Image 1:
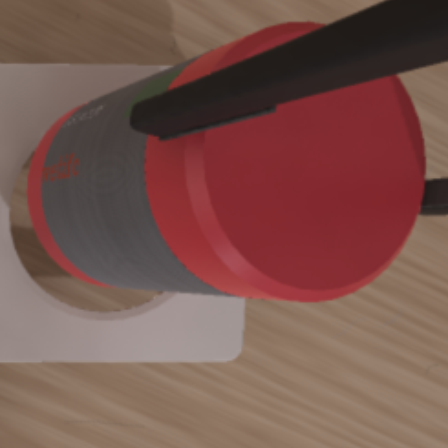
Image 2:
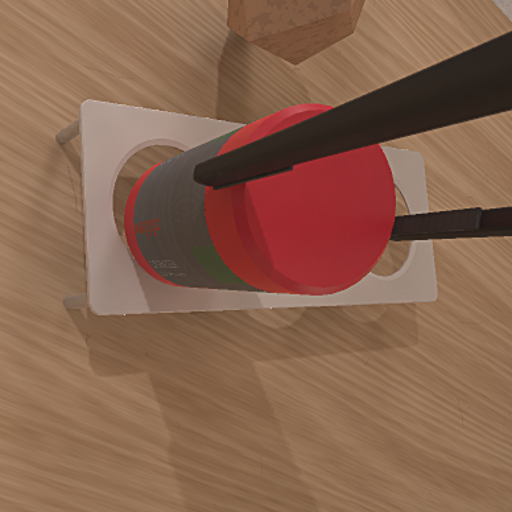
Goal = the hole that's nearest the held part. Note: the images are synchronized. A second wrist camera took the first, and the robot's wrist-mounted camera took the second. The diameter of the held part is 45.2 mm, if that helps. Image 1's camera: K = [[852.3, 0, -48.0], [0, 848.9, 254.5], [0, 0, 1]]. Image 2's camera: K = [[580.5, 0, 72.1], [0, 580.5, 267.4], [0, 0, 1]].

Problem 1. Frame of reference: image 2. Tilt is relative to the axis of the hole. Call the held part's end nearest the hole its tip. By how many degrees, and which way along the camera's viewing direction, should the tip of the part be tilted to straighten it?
14° toward the camera
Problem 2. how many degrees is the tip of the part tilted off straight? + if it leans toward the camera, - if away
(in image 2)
-14°
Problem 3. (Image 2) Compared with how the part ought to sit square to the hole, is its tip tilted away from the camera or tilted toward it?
Away from the camera
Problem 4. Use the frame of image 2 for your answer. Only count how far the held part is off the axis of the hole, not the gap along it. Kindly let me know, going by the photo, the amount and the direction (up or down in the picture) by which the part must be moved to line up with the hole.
Up, 5.4 mm
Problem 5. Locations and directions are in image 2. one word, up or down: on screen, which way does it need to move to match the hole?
up
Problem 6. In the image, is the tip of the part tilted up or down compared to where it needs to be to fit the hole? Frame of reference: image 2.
up
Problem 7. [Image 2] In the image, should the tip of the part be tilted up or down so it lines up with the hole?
down
